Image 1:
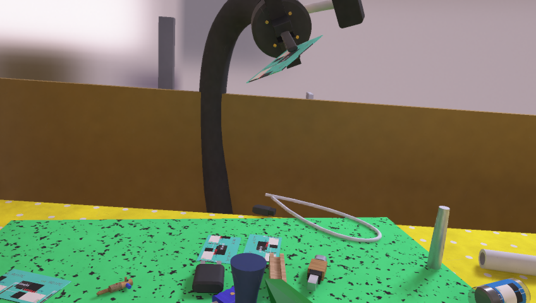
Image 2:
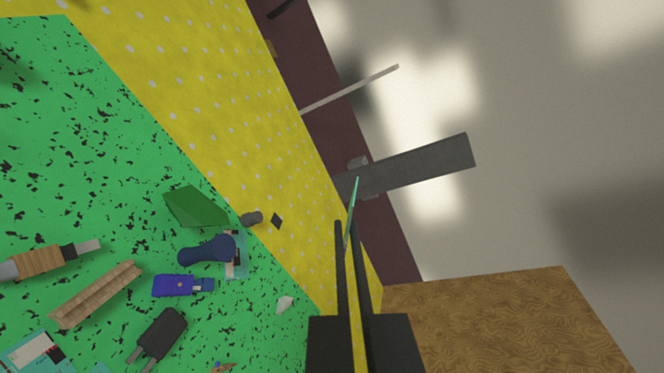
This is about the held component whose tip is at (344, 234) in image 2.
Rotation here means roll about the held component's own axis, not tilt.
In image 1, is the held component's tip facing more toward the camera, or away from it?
toward
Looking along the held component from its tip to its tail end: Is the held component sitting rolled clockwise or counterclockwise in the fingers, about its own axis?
counterclockwise
